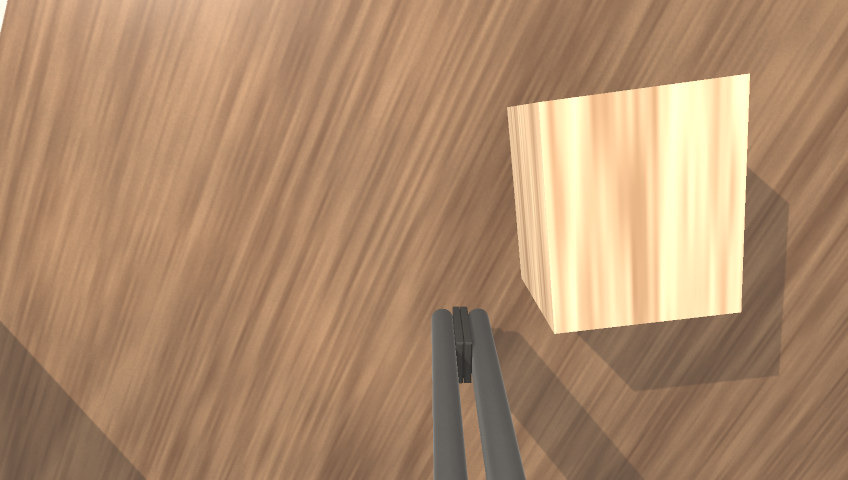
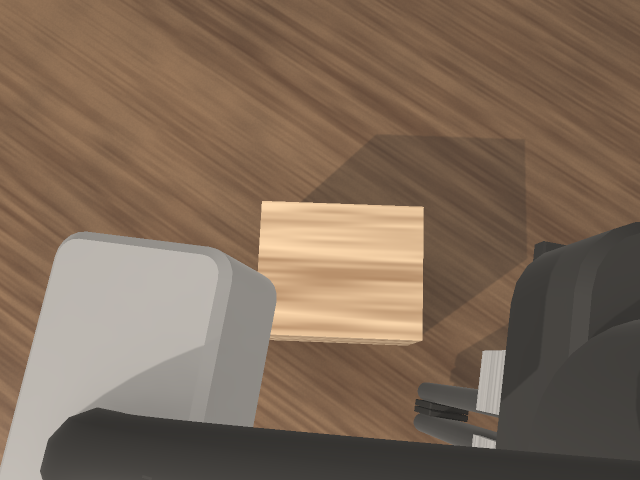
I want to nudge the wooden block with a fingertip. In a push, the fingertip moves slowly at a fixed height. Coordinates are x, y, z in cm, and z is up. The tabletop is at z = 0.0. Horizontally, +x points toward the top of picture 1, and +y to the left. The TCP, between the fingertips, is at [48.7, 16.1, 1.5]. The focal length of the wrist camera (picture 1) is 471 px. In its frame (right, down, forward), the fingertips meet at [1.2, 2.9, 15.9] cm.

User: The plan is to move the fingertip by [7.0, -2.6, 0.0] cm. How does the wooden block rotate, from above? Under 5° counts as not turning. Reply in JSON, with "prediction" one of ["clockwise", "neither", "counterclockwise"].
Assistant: {"prediction": "clockwise"}

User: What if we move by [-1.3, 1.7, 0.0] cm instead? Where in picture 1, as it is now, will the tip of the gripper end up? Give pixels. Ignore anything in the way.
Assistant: [408, 359]

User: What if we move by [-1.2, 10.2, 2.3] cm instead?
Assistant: [118, 393]

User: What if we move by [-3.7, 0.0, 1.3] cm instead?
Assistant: [459, 444]

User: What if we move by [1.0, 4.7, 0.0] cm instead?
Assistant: [319, 297]
